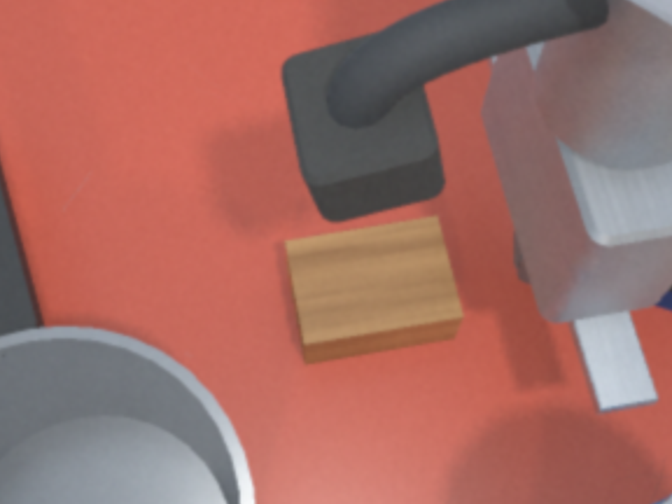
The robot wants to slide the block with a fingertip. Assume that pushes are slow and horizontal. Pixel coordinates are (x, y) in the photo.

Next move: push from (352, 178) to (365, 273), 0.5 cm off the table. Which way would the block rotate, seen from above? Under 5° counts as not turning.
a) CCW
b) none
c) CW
b
